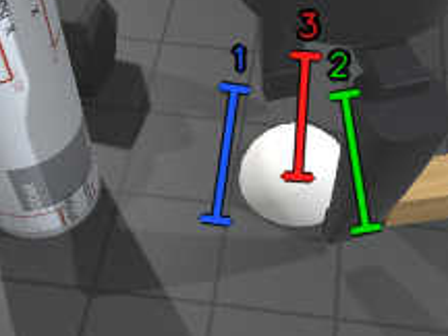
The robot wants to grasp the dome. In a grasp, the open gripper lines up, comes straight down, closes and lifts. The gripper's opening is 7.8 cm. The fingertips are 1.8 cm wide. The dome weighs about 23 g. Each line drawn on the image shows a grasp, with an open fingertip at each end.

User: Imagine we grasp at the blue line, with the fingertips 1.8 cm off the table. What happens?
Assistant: The fingers miss it, and close on air.
